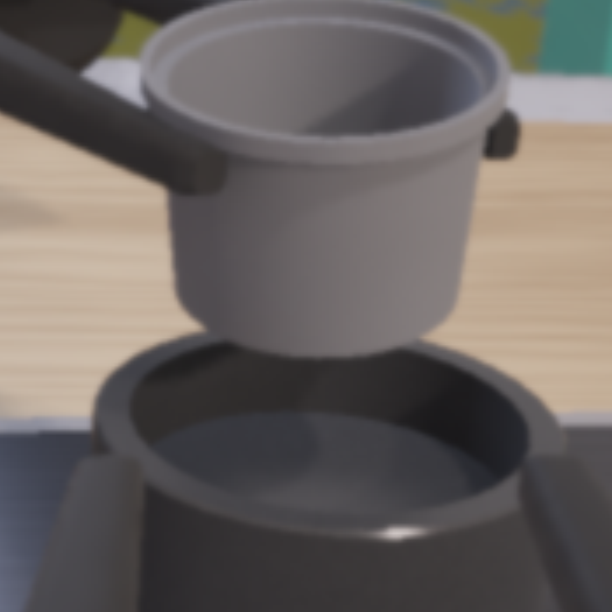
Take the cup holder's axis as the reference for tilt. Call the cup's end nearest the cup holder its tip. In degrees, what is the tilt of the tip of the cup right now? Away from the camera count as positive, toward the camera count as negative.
+7°

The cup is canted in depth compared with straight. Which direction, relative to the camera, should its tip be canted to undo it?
Toward the camera

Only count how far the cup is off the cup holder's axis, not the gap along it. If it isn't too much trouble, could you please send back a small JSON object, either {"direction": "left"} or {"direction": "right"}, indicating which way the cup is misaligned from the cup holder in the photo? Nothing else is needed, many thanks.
{"direction": "left"}

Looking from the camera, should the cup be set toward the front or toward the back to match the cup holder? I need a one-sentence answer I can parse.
It should be set toward the front.

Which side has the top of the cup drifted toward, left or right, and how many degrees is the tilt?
Left, 3°

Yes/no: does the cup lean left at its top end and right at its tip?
yes
